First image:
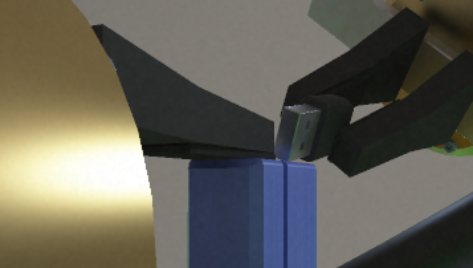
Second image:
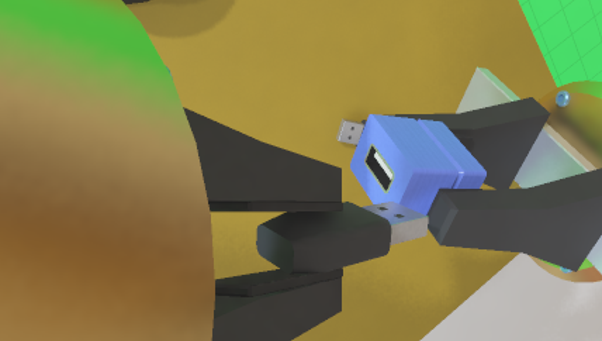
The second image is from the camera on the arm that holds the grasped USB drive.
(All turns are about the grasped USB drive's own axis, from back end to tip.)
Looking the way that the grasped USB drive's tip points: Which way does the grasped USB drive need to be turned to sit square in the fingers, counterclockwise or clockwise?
Counterclockwise
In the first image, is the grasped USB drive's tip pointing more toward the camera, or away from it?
Toward
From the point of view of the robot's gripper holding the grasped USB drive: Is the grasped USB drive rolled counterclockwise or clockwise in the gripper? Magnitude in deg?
17° clockwise
